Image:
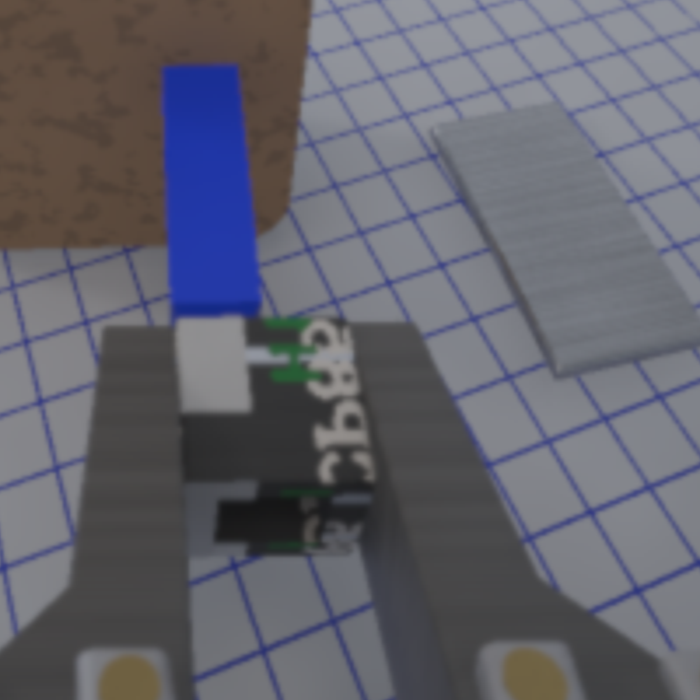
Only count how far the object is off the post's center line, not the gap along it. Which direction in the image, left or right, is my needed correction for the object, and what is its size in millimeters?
Left, 4.5 mm
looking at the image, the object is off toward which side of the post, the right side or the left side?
the right side
